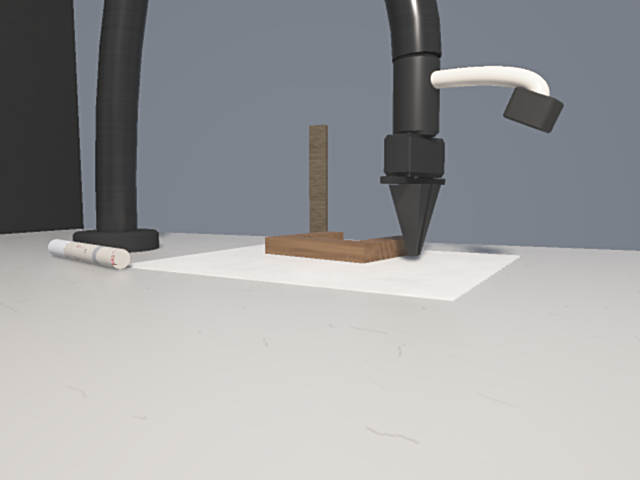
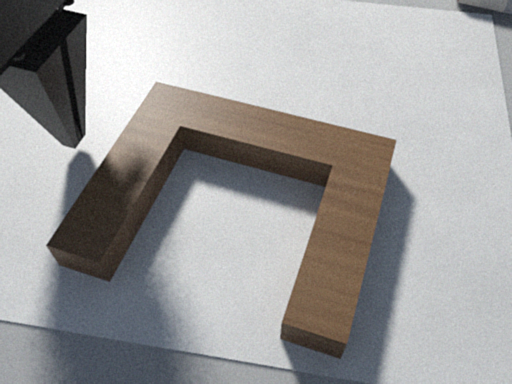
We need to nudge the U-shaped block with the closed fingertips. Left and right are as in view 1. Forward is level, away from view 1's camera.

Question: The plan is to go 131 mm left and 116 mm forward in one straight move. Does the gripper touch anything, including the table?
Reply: Yes
